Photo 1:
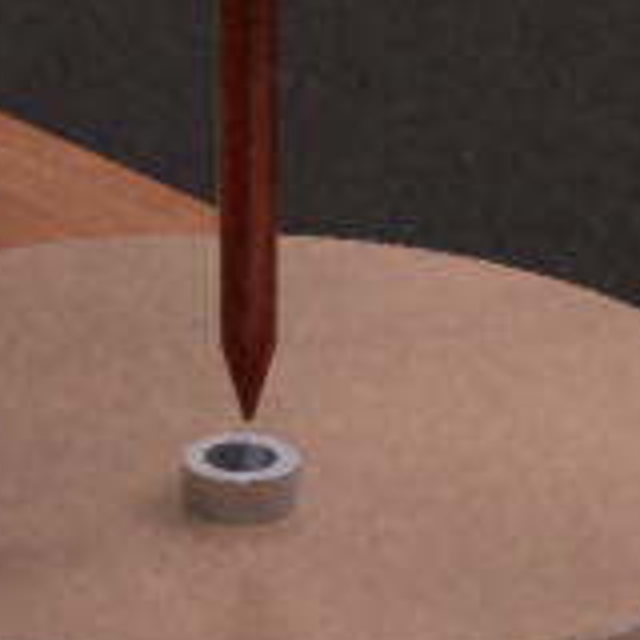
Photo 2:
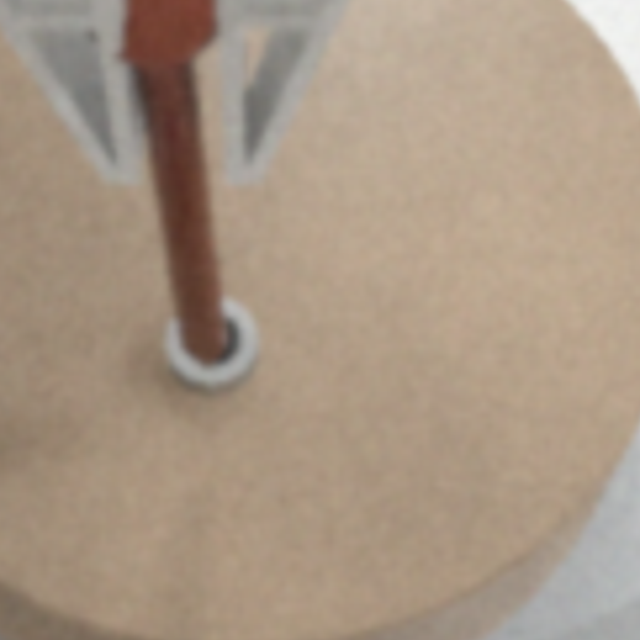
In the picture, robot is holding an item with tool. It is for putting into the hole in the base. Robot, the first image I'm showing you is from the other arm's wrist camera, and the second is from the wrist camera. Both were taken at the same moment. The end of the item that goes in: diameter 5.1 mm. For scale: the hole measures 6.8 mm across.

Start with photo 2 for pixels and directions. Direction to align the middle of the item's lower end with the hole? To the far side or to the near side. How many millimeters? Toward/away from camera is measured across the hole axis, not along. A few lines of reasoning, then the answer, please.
Photo 2: leading end at (207, 366), hole at (212, 339)
Photo 1: leading end at (248, 421), hole at (240, 457)
Let g be the gap along the axis, d the offset away from photo 2's camera, and s the offset to the right in photo 2
s ≈ -0.8 mm
In photo 2 it looks -2.9 mm out along the axis: 0.39 g + 0.92 d = -2.9
In photo 1 it looks 3.2 mm out along the axis: 0.91 g + 0.39 d + 0.1 s = 3.2
Solving: g = 6.1 mm, d = -5.7 mm
Answer: Far side, 5.7 mm

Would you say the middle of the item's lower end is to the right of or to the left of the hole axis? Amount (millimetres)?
Left, 0.8 mm

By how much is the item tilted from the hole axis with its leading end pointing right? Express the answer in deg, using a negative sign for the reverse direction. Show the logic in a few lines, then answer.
Leading end at (207, 366)
50 mm back along its center line: (175, 144)
If it were straight, that would be at (189, 145)
The difference has a component of 13.5 px left
At about 11.64 px/mm, that's 13.5 / 11.64 = 1.2 mm
Its tail end leans asin(1.2 / 50) = 1° that way, so its leading end points right
Answer: 1

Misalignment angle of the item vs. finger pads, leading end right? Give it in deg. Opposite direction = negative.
1

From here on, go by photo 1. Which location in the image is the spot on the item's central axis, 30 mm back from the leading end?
(248, 96)

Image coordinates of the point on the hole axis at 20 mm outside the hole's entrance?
(246, 249)

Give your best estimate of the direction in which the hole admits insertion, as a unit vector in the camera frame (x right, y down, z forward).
[-0.05, 0.92, 0.38]

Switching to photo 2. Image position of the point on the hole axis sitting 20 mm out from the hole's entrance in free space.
(207, 264)

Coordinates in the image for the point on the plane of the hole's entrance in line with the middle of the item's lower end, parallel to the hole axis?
(208, 386)

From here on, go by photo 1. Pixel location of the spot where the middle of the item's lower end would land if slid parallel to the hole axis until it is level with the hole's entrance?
(246, 483)
